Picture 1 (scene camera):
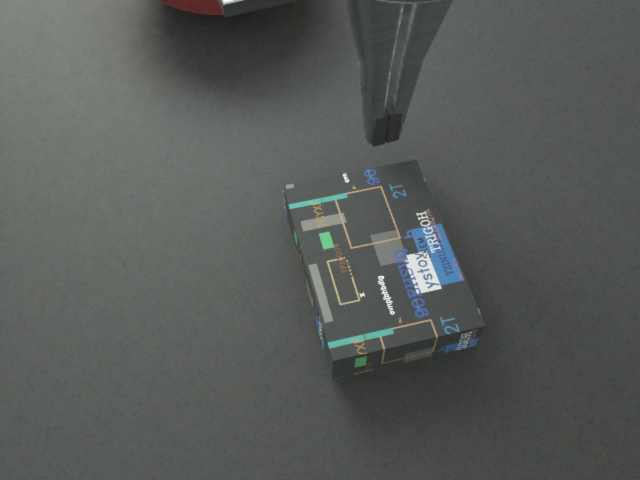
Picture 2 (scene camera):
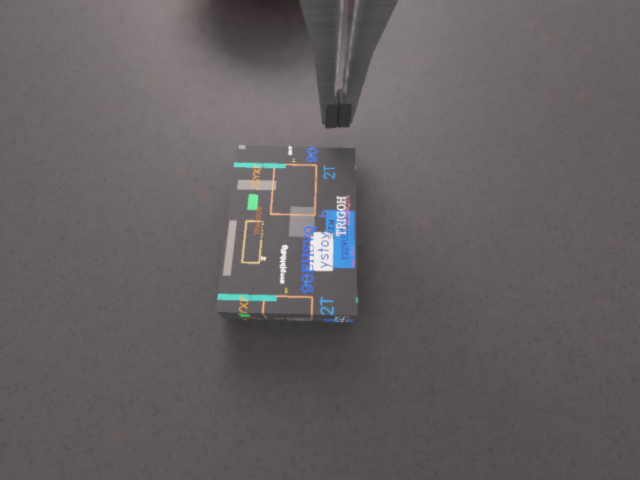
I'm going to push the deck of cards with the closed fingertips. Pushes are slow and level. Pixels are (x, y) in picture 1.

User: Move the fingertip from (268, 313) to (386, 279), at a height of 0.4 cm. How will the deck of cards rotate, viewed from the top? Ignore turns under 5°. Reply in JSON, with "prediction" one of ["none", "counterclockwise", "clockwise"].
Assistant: {"prediction": "counterclockwise"}
